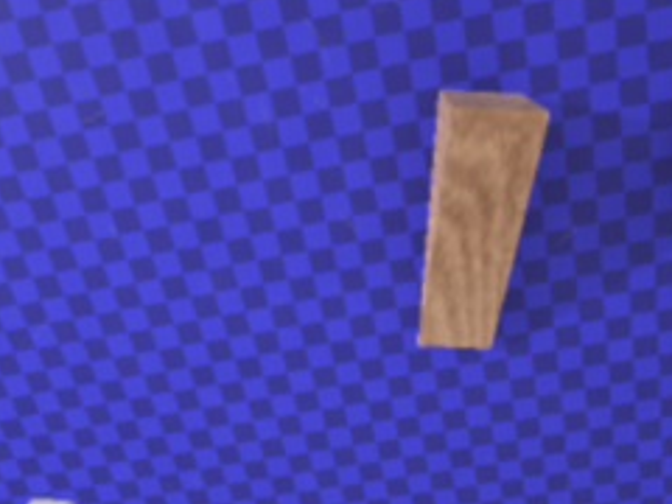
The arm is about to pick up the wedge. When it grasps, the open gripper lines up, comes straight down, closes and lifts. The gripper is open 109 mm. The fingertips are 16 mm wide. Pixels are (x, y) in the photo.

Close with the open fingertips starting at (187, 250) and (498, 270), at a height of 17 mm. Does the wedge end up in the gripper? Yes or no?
No
